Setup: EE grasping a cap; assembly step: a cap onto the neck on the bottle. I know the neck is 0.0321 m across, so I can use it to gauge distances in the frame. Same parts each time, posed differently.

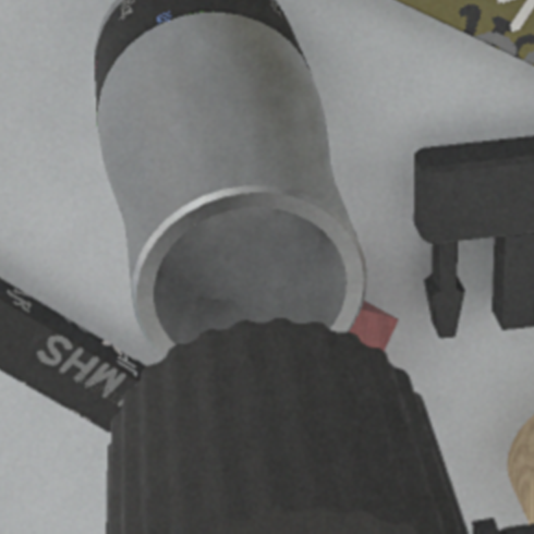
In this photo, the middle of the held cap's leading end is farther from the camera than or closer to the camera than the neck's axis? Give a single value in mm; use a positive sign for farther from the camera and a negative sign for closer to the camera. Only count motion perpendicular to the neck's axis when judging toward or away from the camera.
+6.5
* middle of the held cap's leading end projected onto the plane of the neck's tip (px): (242, 333)

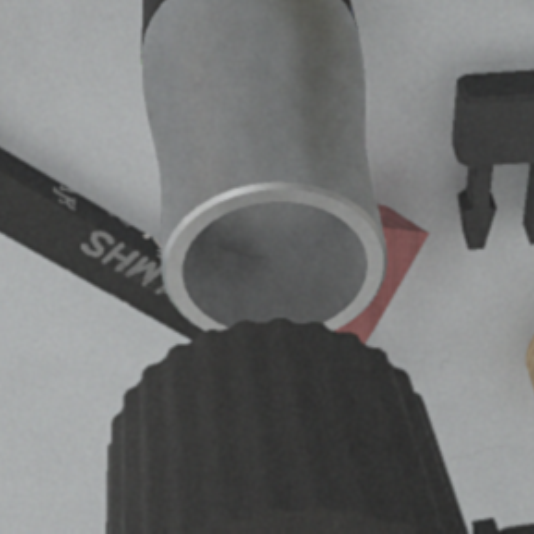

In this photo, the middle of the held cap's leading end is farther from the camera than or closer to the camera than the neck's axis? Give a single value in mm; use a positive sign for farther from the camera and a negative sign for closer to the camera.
-2.3
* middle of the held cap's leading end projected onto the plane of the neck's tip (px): (251, 261)
